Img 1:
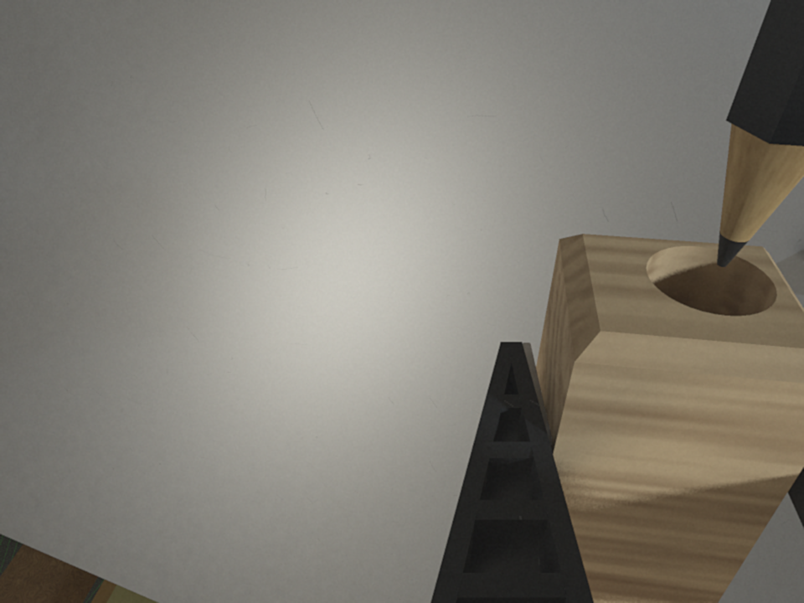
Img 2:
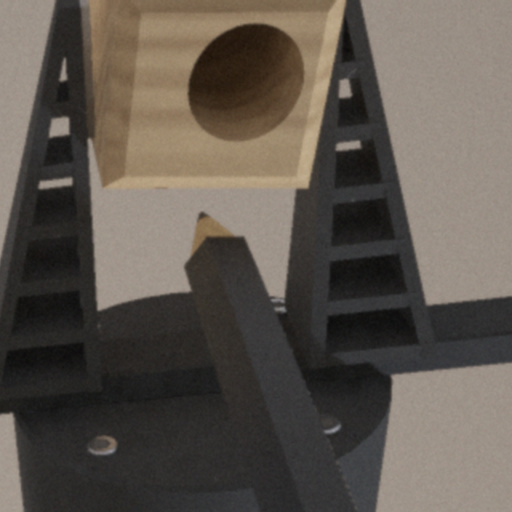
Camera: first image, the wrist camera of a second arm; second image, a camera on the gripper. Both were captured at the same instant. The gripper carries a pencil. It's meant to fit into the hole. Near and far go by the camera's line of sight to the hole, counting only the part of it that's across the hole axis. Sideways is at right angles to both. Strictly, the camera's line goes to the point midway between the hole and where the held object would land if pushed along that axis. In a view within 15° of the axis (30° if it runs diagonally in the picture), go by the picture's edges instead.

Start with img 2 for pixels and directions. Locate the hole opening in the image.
(245, 84)
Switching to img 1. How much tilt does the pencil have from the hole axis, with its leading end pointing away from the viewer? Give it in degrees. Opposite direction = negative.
3
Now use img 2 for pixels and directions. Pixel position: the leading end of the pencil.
(201, 214)
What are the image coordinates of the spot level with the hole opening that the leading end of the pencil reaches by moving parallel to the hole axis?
(190, 185)
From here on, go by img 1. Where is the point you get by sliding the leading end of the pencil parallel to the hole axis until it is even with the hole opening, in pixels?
(690, 346)
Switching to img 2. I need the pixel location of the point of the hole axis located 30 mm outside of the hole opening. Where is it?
(295, 168)
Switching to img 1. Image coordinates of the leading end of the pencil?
(721, 264)
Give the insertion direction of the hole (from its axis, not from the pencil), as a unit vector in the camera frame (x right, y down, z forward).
[-0.01, 0.80, 0.61]
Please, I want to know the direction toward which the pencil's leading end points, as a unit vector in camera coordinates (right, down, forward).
[-0.02, 0.76, 0.65]
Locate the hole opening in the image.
(709, 278)
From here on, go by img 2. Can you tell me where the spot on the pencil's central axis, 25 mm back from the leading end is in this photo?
(237, 314)
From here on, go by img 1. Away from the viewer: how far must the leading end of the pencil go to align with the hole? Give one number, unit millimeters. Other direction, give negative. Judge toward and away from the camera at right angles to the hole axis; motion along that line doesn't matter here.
13.9
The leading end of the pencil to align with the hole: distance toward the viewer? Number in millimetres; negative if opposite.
-13.9
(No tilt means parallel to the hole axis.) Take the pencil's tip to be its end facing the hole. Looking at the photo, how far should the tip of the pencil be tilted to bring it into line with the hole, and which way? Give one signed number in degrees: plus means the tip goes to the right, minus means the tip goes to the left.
2°
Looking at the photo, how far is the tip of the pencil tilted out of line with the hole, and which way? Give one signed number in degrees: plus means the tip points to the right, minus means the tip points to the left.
-2°
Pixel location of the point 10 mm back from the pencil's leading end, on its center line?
(764, 166)
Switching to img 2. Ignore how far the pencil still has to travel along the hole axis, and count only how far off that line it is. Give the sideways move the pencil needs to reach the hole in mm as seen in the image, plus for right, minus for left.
+11.2 mm
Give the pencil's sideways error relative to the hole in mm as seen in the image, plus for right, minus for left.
-11.2 mm
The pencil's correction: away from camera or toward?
Toward the camera.
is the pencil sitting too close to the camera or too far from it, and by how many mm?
too far from the camera, 8.2 mm
